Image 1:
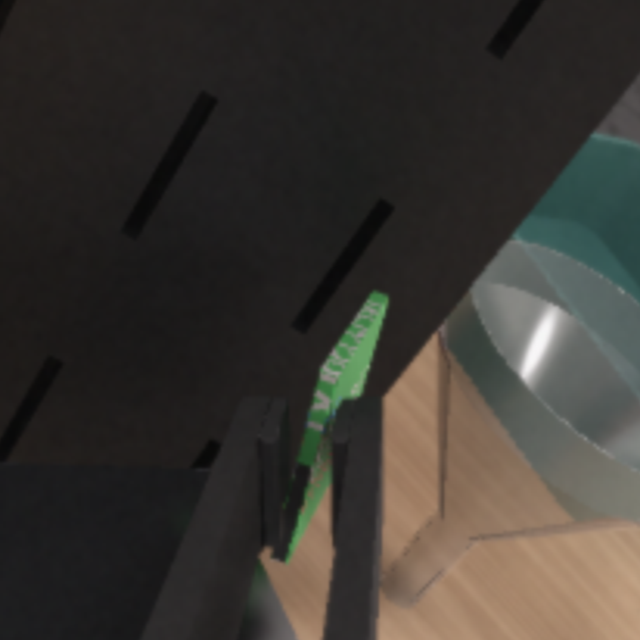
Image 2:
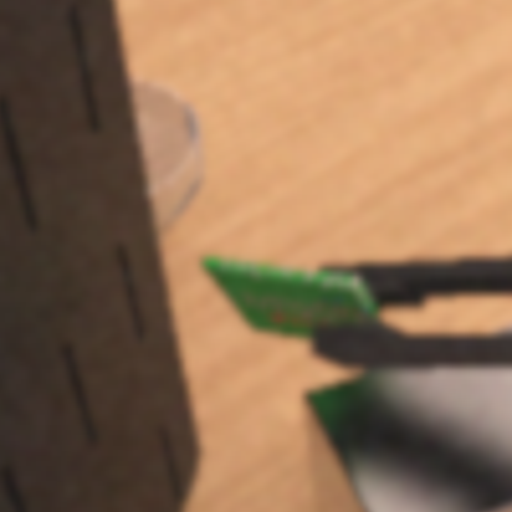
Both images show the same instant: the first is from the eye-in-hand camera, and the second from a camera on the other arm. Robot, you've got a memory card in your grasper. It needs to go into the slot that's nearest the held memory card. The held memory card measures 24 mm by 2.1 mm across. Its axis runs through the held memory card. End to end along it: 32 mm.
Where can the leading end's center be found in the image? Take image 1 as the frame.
[358, 377]

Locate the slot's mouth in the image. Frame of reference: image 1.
[340, 268]

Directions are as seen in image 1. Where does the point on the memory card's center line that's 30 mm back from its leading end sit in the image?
[307, 463]

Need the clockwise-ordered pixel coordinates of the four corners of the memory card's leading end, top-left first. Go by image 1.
[374, 289], [389, 294], [342, 459], [327, 454]

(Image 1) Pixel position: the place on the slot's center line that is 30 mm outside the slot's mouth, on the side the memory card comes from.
[320, 395]

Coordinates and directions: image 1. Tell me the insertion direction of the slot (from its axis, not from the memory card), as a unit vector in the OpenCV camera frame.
[0.04, -0.63, 0.78]

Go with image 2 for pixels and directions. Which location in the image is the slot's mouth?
[131, 293]

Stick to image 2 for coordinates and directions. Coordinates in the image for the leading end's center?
[227, 294]

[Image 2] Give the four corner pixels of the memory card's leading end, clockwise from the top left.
[202, 254], [254, 321], [250, 331], [198, 264]

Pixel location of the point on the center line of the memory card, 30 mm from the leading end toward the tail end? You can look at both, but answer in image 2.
[368, 317]

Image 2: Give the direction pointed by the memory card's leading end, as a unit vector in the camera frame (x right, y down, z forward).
[-0.89, -0.14, 0.44]

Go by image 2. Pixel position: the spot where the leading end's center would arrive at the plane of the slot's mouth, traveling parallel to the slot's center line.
[145, 285]

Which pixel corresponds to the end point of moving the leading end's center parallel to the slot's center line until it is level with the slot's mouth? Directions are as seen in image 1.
[366, 309]

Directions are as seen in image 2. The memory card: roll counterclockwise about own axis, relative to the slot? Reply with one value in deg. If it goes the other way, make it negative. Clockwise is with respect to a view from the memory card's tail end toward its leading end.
19

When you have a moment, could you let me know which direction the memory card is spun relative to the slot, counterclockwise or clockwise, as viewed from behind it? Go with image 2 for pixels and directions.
Counterclockwise

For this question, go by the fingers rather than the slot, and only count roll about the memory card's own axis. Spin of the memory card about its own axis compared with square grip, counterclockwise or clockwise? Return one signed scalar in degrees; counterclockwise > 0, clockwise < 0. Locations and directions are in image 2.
-16

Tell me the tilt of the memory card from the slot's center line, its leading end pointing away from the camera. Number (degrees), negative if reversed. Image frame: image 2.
17

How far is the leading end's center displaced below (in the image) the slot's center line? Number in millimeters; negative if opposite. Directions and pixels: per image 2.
-1.9

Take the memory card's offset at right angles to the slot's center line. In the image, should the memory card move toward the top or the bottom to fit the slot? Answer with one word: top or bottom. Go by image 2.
bottom

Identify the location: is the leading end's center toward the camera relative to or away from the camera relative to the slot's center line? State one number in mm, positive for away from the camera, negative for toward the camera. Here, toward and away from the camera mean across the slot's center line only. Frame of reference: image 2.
7.1

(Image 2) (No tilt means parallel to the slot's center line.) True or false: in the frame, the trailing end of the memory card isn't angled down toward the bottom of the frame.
False

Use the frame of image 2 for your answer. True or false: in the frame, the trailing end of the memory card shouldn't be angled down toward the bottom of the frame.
True

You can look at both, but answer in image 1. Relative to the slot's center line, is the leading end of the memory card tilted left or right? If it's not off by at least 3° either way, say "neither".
right

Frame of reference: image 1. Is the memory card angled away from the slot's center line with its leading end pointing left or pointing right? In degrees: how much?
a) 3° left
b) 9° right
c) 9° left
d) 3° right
b
